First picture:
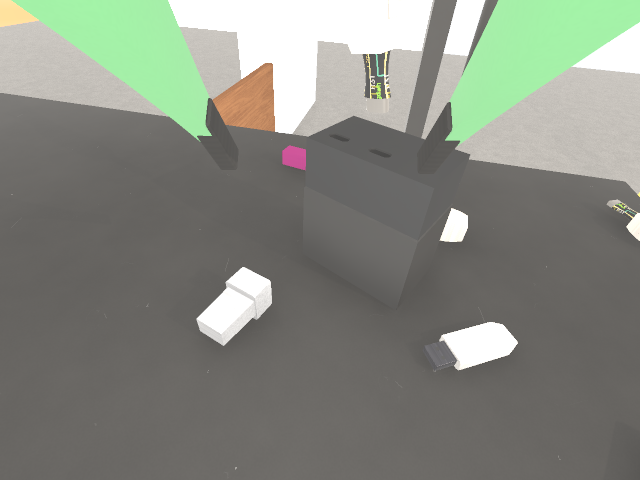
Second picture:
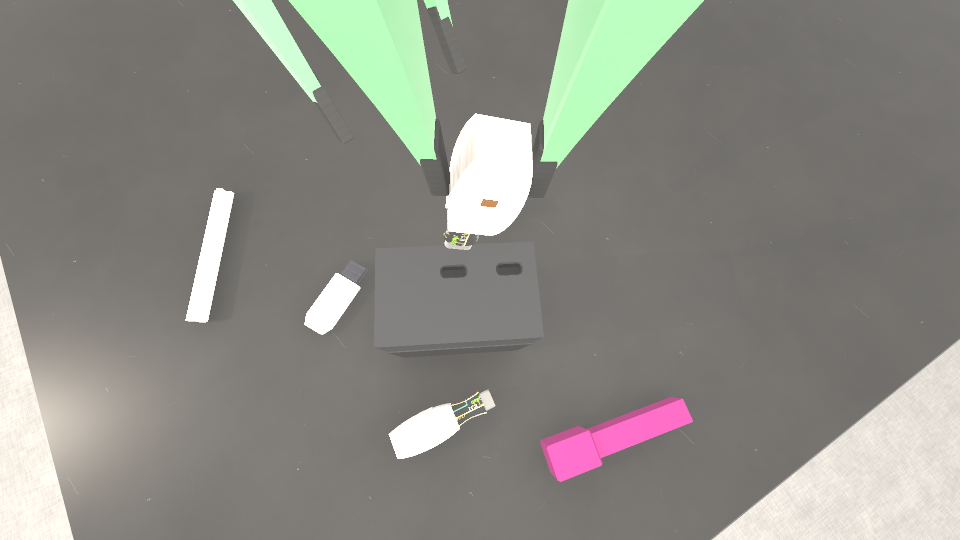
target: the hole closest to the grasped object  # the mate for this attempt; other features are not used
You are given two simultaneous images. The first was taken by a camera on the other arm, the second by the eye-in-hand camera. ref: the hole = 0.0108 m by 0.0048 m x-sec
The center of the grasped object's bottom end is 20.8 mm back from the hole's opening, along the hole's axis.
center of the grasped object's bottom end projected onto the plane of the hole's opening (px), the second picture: [458, 260]
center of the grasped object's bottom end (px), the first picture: [377, 111]
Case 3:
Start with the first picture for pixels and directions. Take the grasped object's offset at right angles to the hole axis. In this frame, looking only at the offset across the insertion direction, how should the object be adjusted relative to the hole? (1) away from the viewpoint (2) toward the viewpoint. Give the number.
1
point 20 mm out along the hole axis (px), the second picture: [452, 257]
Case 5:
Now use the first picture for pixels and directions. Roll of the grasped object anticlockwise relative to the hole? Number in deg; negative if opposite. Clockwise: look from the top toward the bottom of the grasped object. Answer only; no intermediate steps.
-4
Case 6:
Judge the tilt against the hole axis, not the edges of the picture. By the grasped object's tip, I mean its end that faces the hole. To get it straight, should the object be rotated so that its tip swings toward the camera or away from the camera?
Away from the camera
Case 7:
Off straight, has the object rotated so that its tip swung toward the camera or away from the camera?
Toward the camera
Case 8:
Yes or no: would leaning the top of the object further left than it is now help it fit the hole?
no
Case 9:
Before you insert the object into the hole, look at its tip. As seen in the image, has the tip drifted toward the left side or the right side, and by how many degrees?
The right side, 11 degrees
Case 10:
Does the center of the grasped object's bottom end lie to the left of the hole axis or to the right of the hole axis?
left
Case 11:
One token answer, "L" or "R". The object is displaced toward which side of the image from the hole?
L
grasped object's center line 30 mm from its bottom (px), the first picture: [375, 32]
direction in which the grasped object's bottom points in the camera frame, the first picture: [0.14, 0.80, 0.59]
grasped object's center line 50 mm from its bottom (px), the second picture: [491, 168]
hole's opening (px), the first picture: [379, 152]
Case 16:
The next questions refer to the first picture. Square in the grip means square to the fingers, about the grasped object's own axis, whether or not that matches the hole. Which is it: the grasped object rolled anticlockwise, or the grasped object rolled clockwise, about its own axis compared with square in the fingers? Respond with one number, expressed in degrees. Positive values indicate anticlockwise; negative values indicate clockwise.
2
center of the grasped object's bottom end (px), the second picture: [457, 244]
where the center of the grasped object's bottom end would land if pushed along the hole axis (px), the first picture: [370, 154]
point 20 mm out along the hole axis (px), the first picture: [387, 111]
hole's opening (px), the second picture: [453, 271]
